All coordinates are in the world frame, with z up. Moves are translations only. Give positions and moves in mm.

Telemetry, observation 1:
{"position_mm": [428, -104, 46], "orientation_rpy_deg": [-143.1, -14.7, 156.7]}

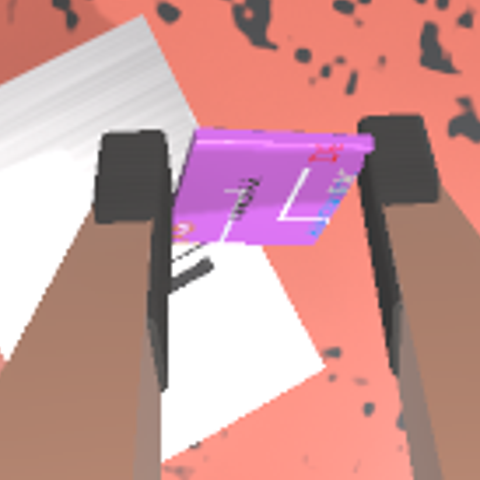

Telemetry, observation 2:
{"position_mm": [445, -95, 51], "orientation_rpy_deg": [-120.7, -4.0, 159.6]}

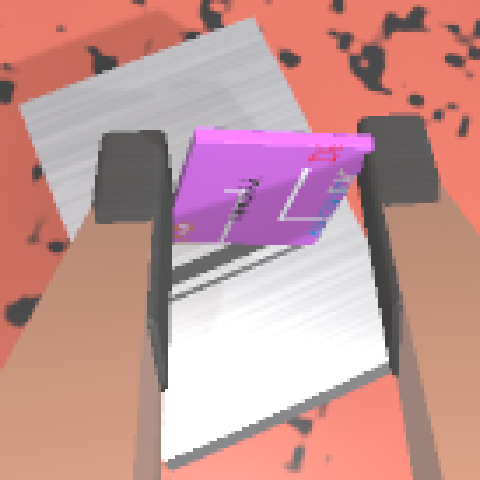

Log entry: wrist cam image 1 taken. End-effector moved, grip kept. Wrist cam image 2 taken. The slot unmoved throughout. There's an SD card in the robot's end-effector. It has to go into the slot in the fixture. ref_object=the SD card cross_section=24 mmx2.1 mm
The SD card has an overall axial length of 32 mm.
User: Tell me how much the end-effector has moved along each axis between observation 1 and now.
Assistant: [17, 9, 5]
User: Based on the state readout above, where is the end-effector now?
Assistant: [445, -95, 51]
